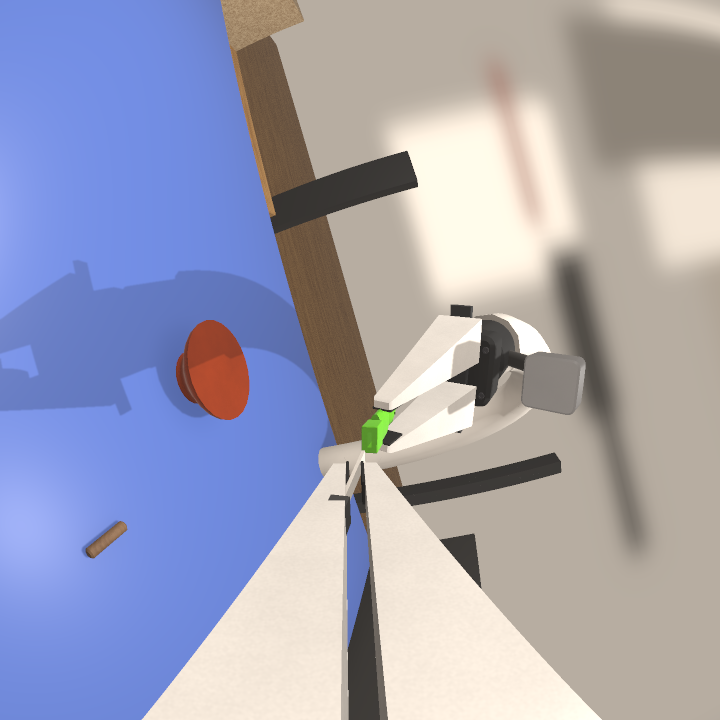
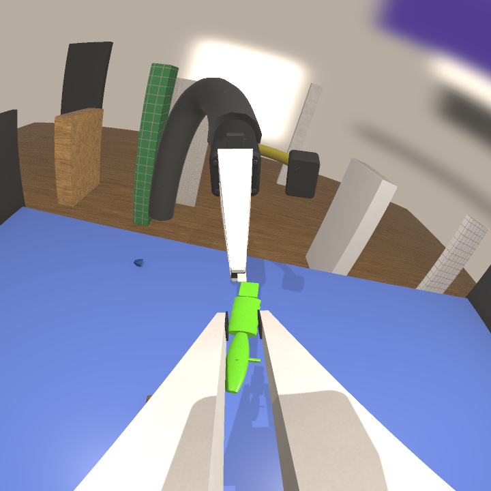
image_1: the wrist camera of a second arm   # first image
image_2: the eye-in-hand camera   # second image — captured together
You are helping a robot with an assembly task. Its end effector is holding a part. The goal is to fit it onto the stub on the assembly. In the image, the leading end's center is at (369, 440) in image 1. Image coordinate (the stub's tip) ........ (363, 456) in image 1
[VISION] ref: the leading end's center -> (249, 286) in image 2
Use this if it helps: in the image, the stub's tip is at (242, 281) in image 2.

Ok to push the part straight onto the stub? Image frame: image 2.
No. Tilt the part's back end 10 degrees to the right, pivoting on its leading end. Shift the part 4.5 mm to the left and 1.0 mm further from the camera. Then push it straight on.

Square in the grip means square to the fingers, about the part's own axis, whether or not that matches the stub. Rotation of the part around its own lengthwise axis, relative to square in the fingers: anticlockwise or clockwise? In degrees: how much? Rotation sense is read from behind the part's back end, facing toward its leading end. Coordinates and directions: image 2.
3 degrees clockwise
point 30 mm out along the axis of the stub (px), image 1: (376, 425)
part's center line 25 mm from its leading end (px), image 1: (380, 425)
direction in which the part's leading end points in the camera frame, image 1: [-0.22, 0.05, -0.97]
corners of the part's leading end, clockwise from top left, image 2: (241, 281), (258, 282), (258, 290), (241, 288)
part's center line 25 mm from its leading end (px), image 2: (244, 317)
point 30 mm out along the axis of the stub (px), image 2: (244, 319)
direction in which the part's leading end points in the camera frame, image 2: [0.12, -0.54, 0.83]
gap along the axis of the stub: 5.4 mm
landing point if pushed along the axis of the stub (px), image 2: (249, 280)
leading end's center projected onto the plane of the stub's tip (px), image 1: (366, 446)

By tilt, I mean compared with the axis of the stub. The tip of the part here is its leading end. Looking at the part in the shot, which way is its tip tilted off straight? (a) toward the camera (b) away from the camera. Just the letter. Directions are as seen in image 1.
a

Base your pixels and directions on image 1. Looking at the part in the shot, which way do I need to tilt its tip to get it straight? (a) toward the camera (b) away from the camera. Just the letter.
b

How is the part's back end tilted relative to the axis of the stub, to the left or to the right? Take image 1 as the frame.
right
